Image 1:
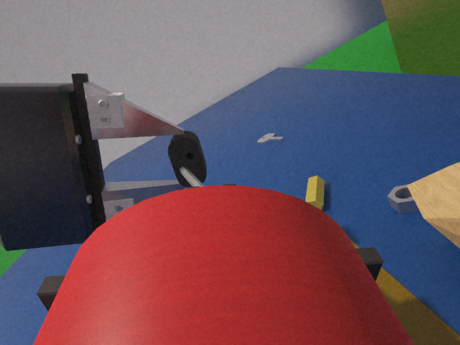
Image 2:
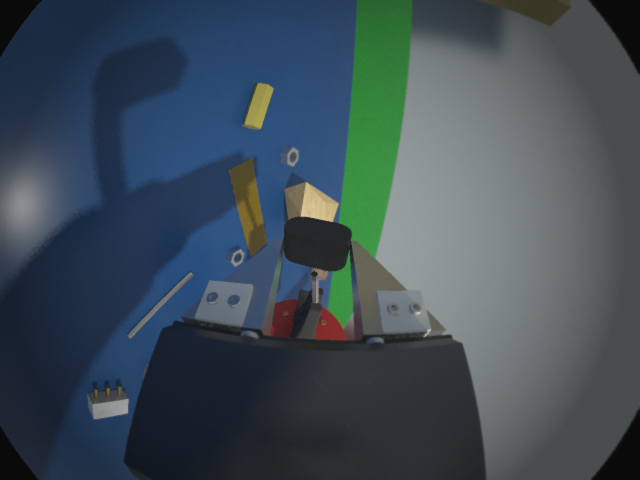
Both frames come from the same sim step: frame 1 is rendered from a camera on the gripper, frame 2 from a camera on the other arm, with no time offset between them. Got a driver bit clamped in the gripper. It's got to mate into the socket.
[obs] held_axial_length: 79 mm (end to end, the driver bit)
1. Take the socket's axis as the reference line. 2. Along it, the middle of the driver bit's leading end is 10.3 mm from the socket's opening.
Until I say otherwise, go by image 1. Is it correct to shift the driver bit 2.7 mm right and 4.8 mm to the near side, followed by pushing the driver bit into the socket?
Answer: No. Tilt the driver bit's rear end 17.5° left and 7.1° to the far side, pivoting on its tip. Turn it 5.0° counterclockwise, as seen from its rear end. Then make that move, and push it straight in.
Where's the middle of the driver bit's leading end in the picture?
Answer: (183, 169)
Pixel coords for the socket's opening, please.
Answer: (190, 156)
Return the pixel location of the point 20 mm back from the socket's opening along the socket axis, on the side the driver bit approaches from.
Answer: (188, 168)
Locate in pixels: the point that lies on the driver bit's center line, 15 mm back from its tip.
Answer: (190, 178)
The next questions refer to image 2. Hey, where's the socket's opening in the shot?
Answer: (324, 254)
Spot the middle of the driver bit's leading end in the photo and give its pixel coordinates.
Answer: (314, 273)
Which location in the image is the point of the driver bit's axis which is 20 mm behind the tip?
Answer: (314, 289)
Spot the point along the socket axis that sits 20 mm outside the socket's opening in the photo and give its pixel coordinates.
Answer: (321, 282)
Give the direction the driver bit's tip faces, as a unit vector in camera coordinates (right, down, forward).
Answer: [-0.01, -0.60, -0.80]
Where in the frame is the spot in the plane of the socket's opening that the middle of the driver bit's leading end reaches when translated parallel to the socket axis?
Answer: (315, 258)
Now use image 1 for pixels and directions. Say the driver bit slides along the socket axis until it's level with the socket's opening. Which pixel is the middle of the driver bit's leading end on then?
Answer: (184, 163)
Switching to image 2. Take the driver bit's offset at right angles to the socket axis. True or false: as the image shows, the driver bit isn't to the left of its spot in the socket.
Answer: False
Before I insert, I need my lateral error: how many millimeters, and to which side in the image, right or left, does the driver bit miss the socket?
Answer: 4.1 mm, left
